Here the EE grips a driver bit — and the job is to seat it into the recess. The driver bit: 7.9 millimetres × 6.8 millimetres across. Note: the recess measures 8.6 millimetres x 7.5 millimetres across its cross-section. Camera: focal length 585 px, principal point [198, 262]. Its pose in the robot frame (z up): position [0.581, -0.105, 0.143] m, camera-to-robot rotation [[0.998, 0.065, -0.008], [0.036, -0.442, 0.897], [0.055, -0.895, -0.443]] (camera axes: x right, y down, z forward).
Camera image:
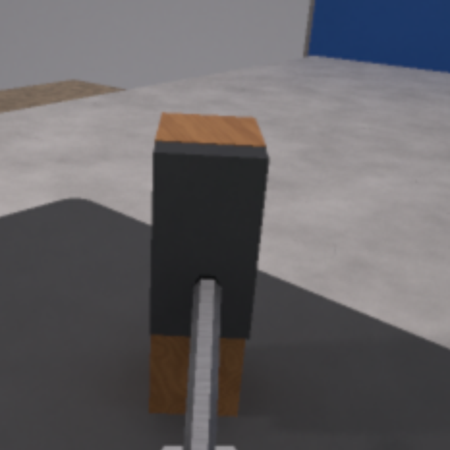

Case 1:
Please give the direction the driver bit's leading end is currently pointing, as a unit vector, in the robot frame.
[-0.01, 0.90, 0.43]

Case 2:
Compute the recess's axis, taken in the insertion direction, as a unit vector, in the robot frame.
[-0.04, 1.00, 0.00]

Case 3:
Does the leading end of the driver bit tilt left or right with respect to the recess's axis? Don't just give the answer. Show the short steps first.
Leading end at [207, 285]
30 mm back along its center line: [203, 378]
If it were straight, that would be at [209, 343]
The difference has a component of 7.2 px left
At about 3.95 px/mm, that's 7.2 / 3.95 = 1.8 mm
Its rear end leans asin(1.8 / 30) = 3° that way, so its leading end points right
Answer: right

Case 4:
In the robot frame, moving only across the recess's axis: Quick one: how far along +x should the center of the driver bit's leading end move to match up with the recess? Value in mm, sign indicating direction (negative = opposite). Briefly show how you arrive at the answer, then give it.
Move right ≈ -0.3 mm, along [1.00, 0.04, 0.08]
Move to the far side ≈ 2.7 mm, along [0.08, 0.00, -1.00]
x: -0.3 × 1.0 + 2.7 × 0.08 = -0.1 mm
Answer: -0.1

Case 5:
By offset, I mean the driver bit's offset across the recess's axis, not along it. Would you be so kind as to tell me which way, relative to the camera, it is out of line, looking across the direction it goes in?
Toward the camera

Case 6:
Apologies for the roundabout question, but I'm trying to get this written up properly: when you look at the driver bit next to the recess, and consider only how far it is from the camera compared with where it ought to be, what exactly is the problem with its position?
It's too close to the camera

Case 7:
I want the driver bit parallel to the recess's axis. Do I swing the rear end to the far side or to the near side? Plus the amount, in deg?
25° to the near side

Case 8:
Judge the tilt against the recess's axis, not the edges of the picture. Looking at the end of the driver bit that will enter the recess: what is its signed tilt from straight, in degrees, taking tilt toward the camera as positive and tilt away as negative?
25°

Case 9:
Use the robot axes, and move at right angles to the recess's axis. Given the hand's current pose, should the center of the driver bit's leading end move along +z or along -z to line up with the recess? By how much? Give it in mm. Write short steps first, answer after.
Move right ≈ -0.3 mm, along [1.00, 0.04, 0.08]
Move to the far side ≈ 2.7 mm, along [0.08, 0.00, -1.00]
z: -0.3 × 0.08 + 2.7 × -1.0 = -2.7 mm
Answer: 2.7 mm -z
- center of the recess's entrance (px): [206, 287]
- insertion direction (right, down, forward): [0.00, -0.44, 0.90]
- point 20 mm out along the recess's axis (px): [207, 323]
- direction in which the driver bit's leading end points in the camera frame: [0.05, -0.79, 0.62]
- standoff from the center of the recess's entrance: 3.6 mm
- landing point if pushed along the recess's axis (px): [207, 279]
